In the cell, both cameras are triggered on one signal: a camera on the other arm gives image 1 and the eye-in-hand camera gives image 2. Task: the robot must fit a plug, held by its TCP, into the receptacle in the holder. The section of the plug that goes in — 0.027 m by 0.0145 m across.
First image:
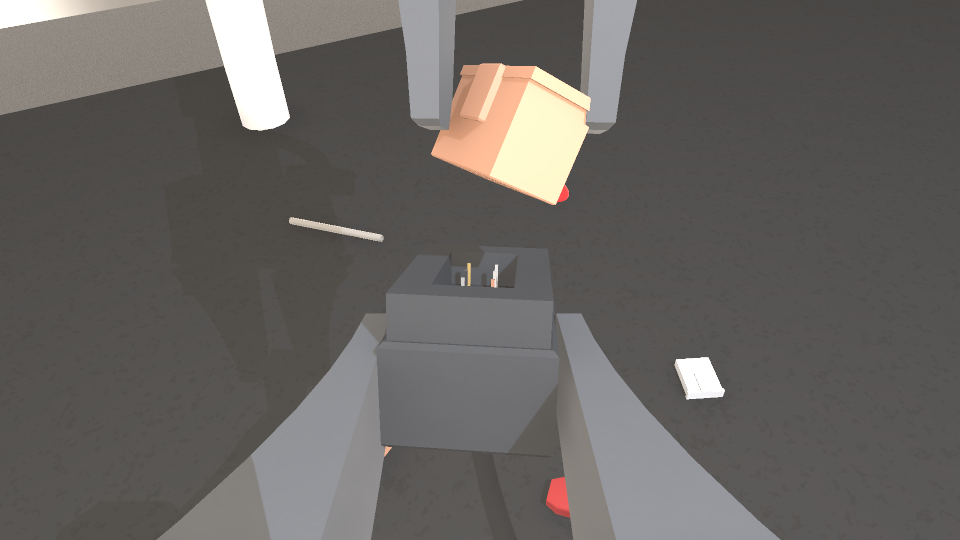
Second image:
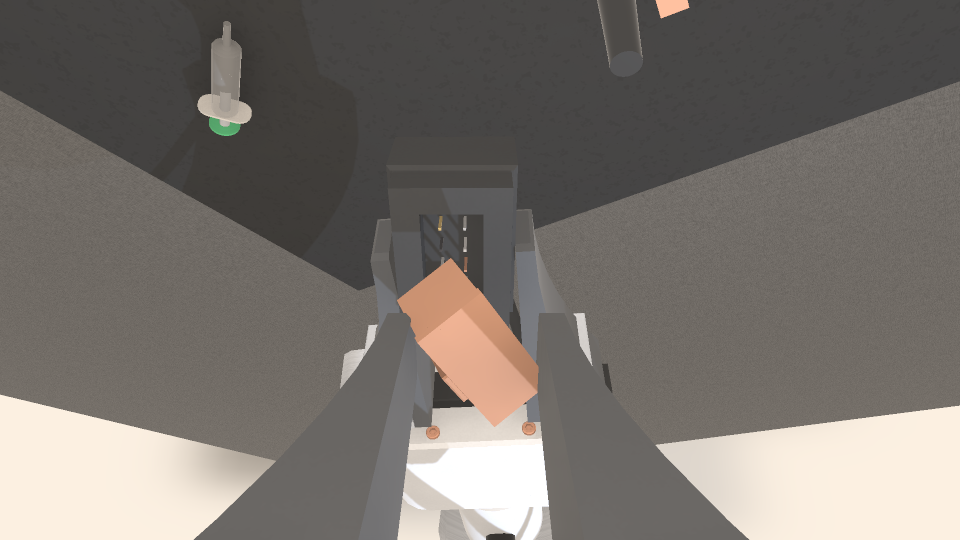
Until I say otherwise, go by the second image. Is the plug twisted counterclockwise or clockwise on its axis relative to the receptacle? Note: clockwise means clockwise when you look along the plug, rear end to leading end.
Counterclockwise
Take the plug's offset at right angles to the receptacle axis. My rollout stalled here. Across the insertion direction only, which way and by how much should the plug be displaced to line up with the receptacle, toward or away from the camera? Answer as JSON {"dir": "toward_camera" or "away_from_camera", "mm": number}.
{"dir": "toward_camera", "mm": 3}
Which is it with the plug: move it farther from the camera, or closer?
Move it closer to the camera, 3 mm.
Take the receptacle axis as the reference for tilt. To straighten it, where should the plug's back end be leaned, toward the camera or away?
It should be leaned away from the camera.
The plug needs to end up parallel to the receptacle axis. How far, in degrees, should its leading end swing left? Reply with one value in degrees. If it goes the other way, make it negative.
-20.1
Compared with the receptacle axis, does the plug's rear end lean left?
No
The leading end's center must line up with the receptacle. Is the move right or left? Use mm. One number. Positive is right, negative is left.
-2
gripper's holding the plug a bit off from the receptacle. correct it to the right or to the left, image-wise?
to the left
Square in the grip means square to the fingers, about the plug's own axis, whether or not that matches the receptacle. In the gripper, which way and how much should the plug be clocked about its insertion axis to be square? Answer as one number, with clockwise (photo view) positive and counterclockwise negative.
32.8°
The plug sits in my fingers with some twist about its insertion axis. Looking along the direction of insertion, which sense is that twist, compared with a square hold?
Counterclockwise
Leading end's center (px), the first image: [488, 178]
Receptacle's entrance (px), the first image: [479, 267]
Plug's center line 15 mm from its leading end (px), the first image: [519, 104]
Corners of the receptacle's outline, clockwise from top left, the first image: [451, 251], [518, 254], [514, 288], [431, 284]
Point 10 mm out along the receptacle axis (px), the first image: [480, 218]
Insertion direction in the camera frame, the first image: [-0.02, 0.97, 0.25]
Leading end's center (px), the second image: [457, 319]
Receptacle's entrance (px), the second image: [452, 264]
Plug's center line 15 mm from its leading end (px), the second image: [481, 353]
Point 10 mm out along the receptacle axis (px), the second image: [451, 287]
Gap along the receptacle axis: 18 mm
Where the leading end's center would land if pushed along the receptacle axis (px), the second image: [459, 273]
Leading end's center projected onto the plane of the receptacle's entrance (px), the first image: [486, 271]
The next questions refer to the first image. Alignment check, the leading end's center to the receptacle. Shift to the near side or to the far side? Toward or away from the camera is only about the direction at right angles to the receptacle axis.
Far side
